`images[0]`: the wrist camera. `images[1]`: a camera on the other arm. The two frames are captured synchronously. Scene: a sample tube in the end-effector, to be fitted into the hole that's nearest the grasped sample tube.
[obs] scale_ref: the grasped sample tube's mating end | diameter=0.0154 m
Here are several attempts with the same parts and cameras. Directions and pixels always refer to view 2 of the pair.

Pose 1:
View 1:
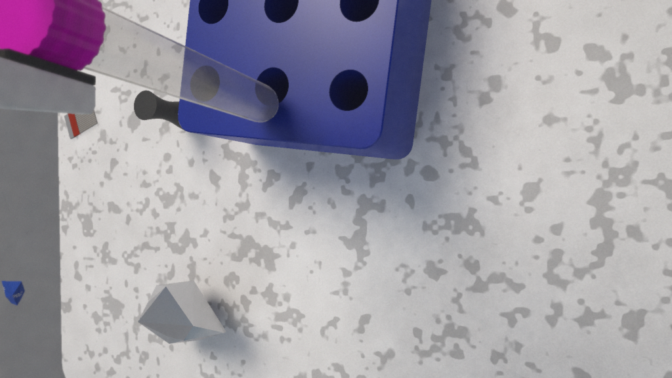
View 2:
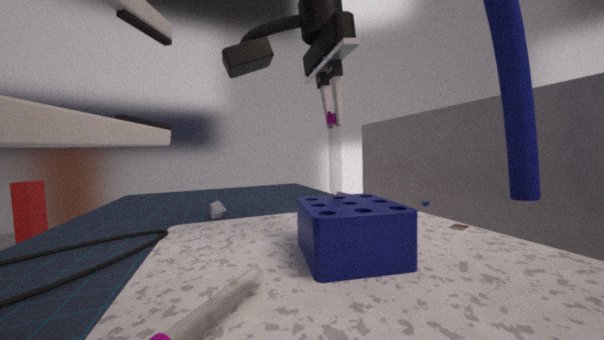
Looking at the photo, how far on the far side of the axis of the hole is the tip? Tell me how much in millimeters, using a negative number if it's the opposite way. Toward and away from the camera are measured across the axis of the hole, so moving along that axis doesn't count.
8.1
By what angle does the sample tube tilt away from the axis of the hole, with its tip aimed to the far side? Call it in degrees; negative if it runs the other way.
1
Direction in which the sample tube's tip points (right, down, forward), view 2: [0.03, 1.00, 0.07]
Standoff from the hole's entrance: 2.1 mm

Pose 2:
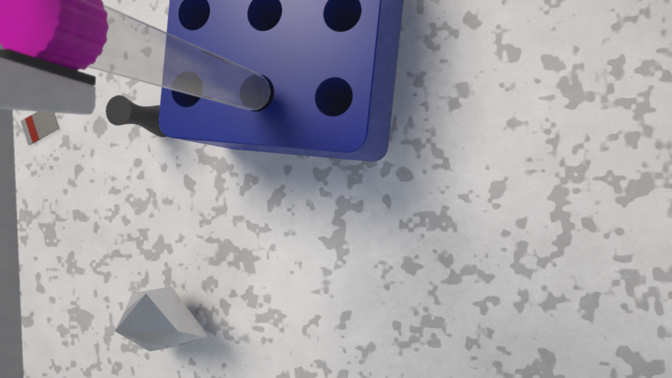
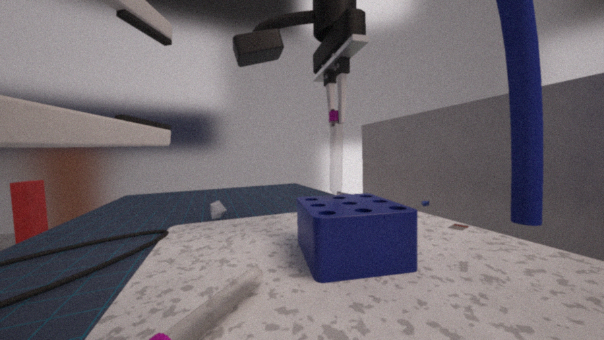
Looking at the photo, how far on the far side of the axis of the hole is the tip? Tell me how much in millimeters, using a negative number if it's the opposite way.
0.1
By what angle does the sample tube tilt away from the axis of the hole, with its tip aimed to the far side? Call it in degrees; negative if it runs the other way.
-3
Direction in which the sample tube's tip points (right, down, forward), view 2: [-0.01, 1.00, 0.01]
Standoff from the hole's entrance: 4.7 mm

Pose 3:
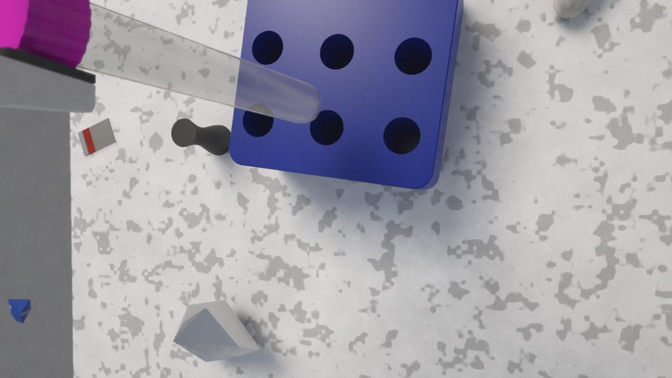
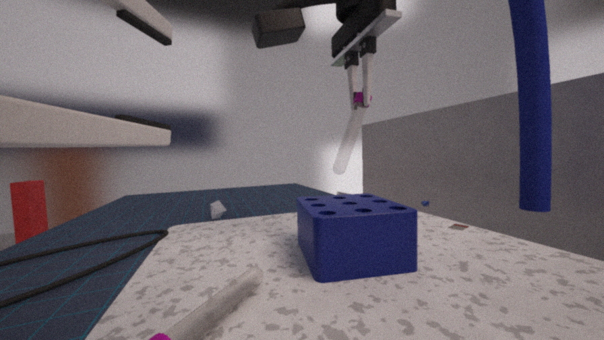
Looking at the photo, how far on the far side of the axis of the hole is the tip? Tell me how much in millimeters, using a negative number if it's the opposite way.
-5.2
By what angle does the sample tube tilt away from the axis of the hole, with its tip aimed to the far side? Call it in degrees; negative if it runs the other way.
-7
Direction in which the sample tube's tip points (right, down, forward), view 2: [-0.32, 0.95, -0.01]
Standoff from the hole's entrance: 29.1 mm

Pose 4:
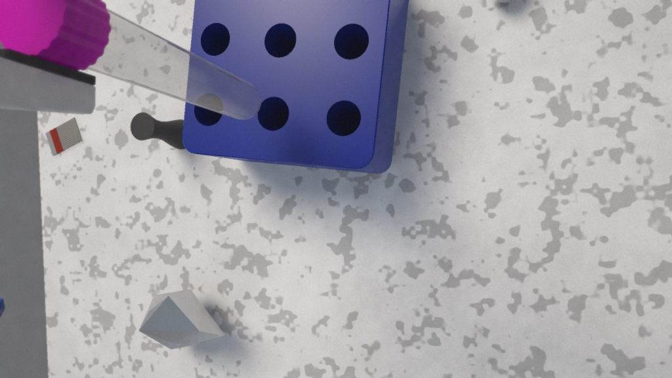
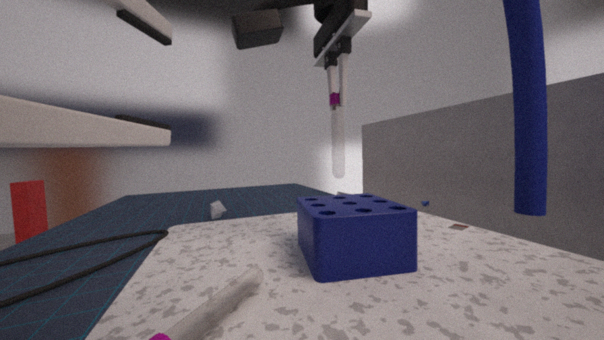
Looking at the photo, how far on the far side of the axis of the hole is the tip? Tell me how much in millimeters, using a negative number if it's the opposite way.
0.0
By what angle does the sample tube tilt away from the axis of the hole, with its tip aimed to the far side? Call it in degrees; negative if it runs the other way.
0
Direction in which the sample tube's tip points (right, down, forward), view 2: [0.03, 1.00, 0.06]
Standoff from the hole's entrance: 23.8 mm
